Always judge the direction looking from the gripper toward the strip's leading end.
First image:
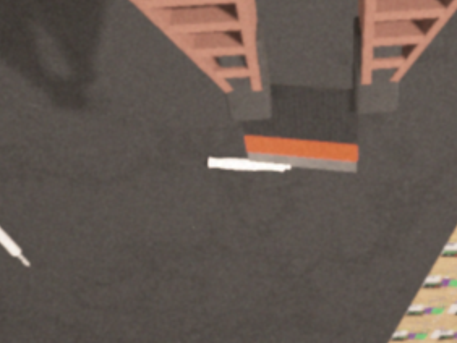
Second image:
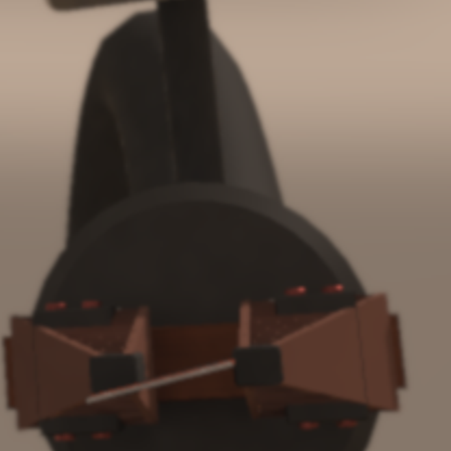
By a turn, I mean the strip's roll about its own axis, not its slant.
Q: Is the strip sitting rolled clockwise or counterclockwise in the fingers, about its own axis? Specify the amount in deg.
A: 10.7° clockwise
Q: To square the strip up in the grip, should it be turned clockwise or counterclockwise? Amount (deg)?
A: 10.7° counterclockwise
